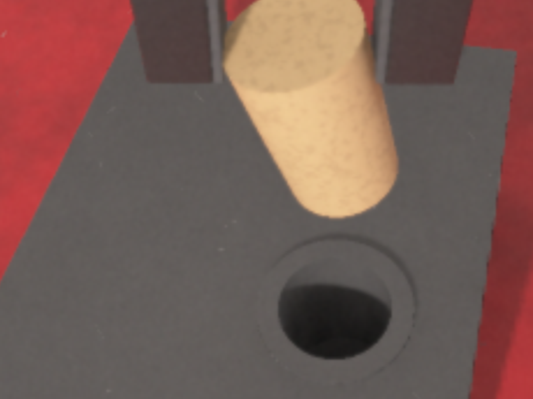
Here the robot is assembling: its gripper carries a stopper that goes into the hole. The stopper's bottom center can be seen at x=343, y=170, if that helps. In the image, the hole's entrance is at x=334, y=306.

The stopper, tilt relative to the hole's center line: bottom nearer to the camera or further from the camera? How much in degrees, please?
nearer, 1°

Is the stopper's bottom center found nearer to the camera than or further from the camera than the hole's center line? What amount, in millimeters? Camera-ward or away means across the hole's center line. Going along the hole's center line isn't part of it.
further, 10.5 mm

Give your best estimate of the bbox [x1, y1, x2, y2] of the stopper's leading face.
[291, 128, 397, 216]

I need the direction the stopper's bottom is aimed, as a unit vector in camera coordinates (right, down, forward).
[0.30, 0.62, 0.72]

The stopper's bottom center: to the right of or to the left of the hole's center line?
right

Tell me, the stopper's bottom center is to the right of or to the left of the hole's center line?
right

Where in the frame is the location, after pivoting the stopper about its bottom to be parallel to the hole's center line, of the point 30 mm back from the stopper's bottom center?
x=331, y=34

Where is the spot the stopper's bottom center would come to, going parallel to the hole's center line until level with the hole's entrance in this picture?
x=350, y=252

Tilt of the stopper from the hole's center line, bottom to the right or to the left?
right

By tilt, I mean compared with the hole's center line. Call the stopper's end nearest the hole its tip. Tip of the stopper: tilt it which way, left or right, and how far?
10° to the left

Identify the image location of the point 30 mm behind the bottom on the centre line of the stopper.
x=292, y=40

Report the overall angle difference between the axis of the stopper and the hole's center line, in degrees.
10°
